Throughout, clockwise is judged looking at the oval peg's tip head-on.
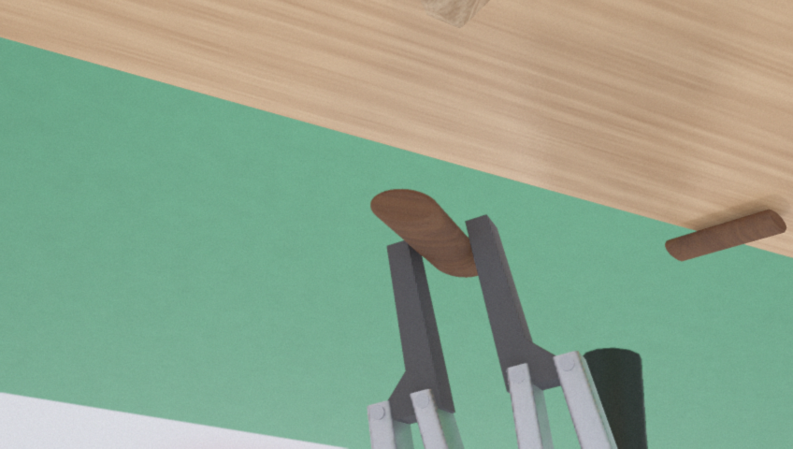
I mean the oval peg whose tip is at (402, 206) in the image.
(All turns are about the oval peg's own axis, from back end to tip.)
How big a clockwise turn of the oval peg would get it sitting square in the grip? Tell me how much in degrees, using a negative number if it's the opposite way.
-26.3
